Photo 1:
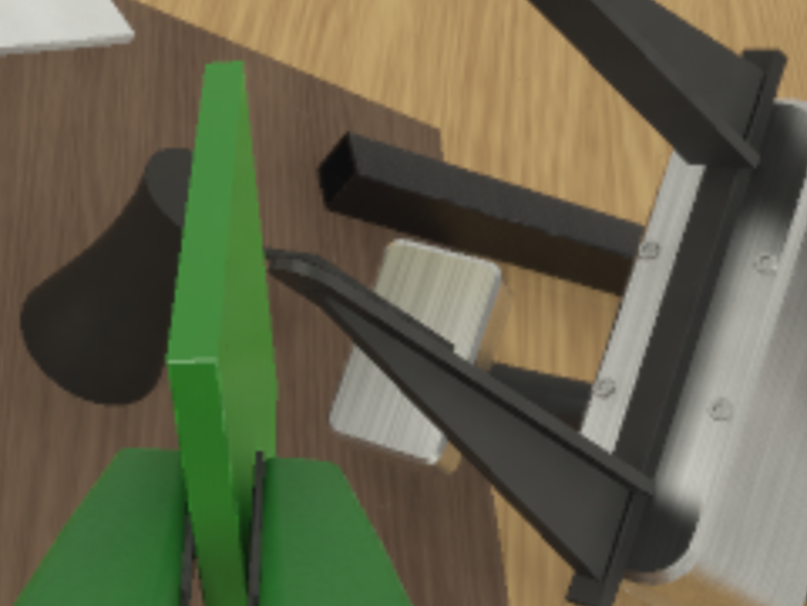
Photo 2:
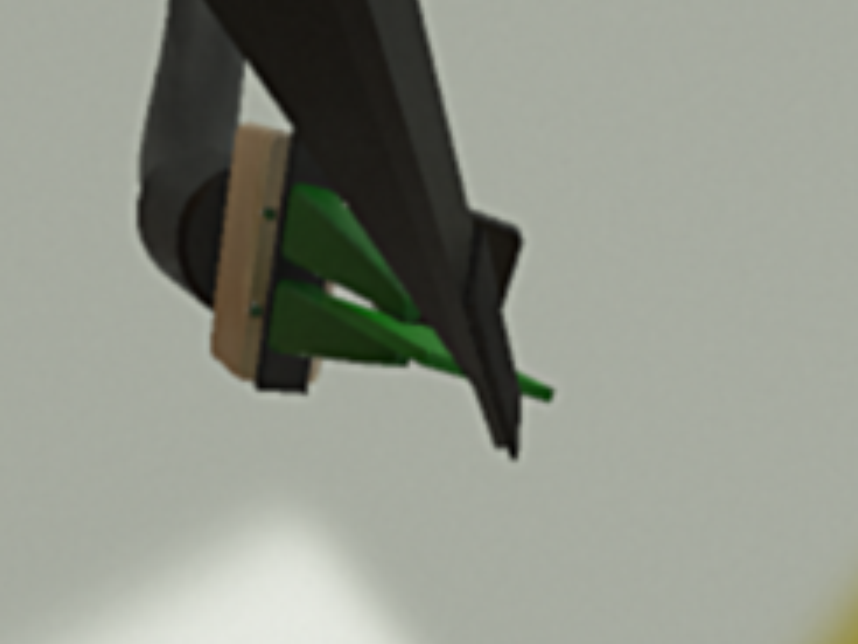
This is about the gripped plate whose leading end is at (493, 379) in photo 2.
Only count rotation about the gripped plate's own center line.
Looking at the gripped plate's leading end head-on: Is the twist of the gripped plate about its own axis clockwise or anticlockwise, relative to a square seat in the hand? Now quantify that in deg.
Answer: Clockwise, 8.6°
